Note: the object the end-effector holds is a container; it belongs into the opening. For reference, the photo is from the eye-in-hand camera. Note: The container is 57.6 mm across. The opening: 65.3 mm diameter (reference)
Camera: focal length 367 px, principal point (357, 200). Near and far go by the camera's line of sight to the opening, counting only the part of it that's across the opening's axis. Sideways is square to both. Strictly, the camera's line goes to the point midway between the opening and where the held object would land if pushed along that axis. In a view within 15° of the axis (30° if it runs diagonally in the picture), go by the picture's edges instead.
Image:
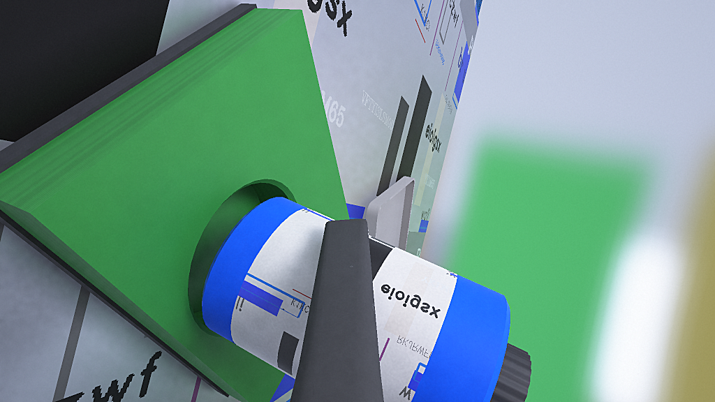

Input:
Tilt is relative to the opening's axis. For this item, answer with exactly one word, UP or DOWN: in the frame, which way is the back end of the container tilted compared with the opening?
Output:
DOWN

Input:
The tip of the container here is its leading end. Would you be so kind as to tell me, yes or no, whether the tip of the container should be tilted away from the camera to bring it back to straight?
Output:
Yes

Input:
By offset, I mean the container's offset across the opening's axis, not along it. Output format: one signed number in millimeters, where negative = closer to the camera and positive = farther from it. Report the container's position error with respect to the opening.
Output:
-9

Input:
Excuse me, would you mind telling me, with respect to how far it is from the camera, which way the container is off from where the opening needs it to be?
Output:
Too near the camera

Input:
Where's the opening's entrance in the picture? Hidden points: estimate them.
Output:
(254, 257)

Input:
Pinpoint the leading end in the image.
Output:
(251, 261)

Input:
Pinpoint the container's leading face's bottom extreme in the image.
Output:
(217, 323)

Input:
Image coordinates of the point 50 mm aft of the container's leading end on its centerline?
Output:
(362, 317)

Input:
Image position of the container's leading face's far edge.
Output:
(274, 268)

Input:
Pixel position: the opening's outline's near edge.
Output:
(204, 238)

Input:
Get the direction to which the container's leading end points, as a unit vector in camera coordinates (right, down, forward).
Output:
[-0.89, -0.38, 0.25]

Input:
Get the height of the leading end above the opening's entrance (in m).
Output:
0.006 m

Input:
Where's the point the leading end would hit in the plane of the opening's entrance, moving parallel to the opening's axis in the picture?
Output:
(240, 257)
